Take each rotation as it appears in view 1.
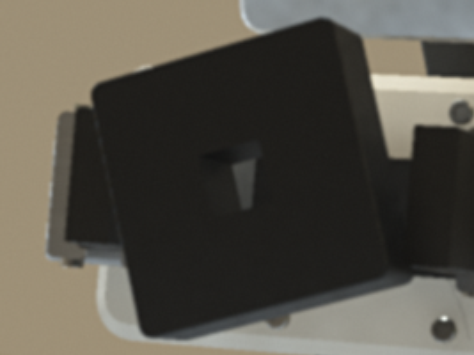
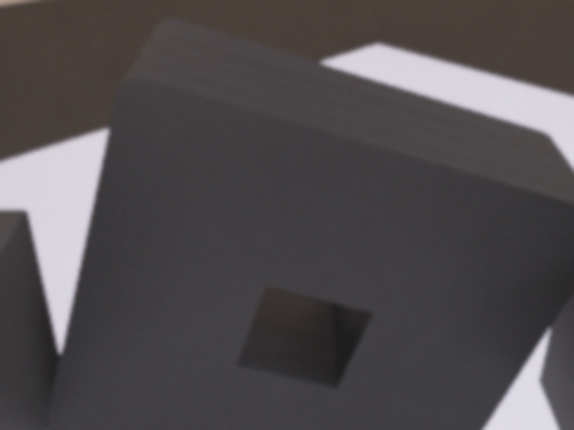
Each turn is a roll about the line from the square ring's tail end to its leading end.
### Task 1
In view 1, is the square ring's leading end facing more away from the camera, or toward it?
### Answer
toward
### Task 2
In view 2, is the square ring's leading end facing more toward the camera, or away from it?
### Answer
away
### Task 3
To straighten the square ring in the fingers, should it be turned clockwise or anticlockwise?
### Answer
clockwise
